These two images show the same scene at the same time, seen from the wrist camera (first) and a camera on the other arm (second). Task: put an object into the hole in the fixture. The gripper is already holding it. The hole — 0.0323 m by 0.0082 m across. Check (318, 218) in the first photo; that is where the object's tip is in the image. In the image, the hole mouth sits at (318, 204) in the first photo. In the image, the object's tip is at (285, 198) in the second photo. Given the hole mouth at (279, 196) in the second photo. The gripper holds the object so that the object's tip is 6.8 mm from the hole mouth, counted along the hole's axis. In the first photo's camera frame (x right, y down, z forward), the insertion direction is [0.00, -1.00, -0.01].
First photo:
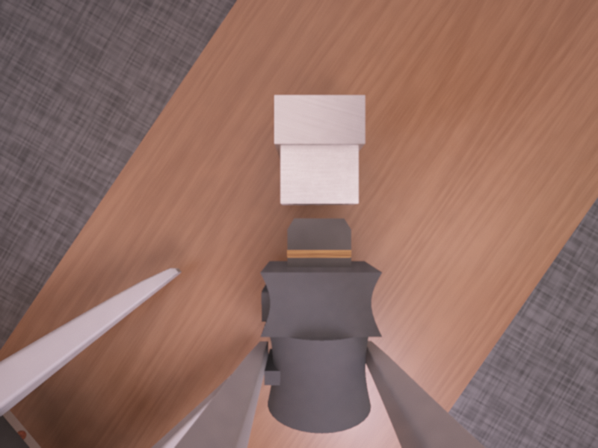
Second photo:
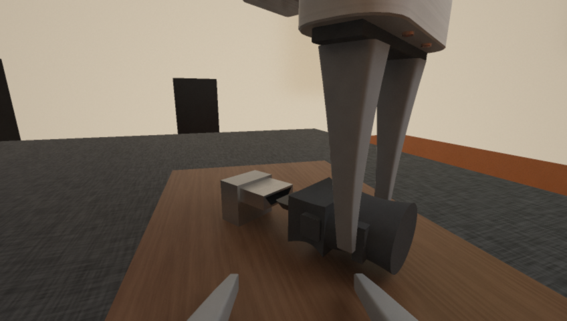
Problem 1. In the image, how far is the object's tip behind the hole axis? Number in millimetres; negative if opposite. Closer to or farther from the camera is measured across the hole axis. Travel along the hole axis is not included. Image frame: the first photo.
0.0
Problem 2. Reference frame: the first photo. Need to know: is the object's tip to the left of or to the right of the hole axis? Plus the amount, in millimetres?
0.0 mm
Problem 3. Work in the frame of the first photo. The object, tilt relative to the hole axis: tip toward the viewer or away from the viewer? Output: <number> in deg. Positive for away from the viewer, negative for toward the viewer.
0
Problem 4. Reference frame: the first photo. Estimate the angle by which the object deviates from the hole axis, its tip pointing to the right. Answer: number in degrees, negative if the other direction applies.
0
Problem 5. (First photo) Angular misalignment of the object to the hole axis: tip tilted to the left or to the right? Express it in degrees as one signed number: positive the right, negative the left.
0
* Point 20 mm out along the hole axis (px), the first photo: (318, 245)
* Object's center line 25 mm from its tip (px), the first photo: (318, 270)
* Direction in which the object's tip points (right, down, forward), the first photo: [0.00, -1.00, -0.01]
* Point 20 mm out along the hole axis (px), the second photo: (299, 203)
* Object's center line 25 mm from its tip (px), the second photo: (312, 207)
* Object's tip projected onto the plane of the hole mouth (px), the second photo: (279, 196)
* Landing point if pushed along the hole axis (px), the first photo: (318, 204)
